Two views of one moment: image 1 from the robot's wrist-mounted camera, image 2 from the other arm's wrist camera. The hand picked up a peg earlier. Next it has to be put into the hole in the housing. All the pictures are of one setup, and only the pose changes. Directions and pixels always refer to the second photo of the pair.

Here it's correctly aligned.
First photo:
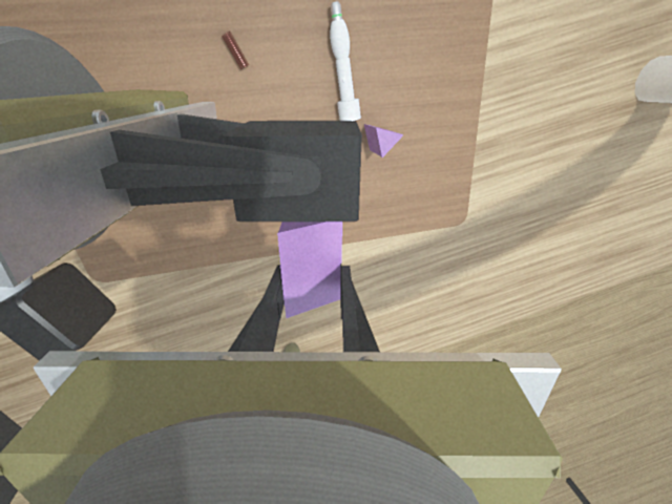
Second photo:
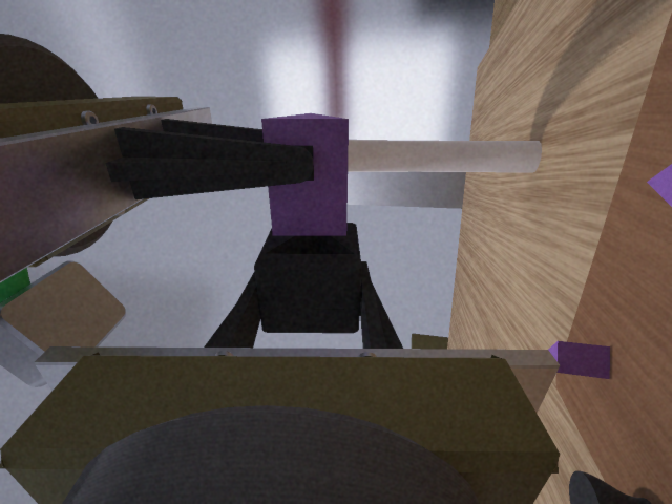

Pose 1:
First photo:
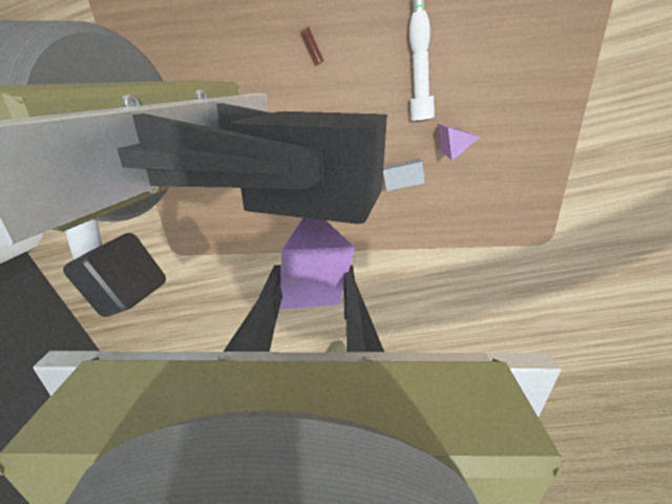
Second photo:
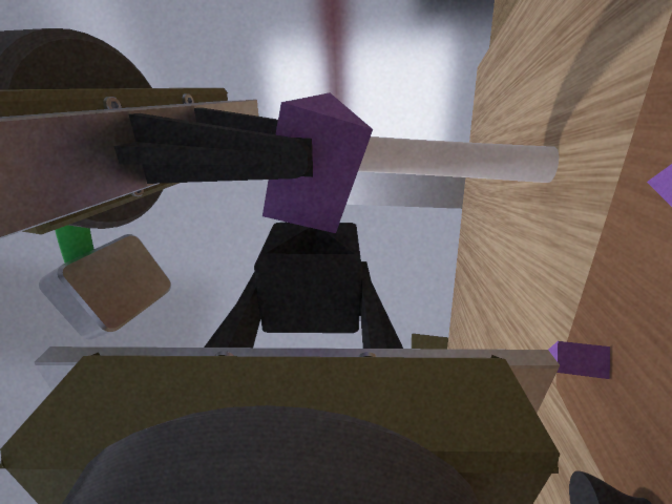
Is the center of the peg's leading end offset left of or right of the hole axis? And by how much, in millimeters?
3.3 mm left
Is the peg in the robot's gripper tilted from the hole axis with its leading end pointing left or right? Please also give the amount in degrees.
14° left
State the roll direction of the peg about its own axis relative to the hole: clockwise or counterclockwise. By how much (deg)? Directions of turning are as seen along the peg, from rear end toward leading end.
2° counterclockwise
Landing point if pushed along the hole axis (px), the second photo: (303, 242)
